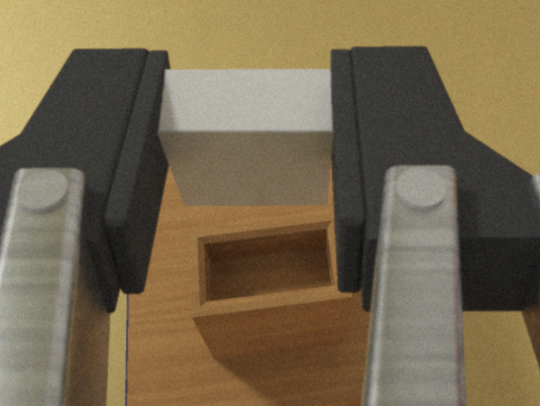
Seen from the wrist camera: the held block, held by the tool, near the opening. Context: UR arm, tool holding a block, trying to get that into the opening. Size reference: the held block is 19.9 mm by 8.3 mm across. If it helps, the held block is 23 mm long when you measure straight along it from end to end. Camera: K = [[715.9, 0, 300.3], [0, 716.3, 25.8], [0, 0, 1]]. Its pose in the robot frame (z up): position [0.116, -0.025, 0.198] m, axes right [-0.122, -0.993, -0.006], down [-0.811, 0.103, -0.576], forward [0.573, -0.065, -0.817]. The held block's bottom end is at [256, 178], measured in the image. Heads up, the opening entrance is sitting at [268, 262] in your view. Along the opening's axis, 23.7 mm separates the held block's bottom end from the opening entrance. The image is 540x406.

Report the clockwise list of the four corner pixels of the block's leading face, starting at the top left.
[189, 151], [325, 151], [327, 206], [184, 206]
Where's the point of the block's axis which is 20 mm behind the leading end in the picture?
[248, 111]
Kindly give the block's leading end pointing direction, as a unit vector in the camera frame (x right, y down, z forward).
[0.00, 0.57, 0.82]
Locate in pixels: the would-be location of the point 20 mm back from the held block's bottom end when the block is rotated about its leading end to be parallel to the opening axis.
[247, 110]
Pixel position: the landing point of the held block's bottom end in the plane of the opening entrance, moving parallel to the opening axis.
[264, 234]
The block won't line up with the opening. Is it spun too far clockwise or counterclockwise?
It's spun 7° too far clockwise.
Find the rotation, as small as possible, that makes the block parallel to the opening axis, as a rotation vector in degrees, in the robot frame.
[0, 0, 0]
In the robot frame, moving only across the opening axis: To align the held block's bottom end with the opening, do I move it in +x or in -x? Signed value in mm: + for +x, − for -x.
-4.8
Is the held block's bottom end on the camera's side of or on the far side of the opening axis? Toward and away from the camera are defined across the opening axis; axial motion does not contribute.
Far side
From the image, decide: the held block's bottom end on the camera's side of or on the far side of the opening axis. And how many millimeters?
Far side, 4.8 mm
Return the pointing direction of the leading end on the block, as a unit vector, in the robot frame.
[0.01, 0.01, -1.00]
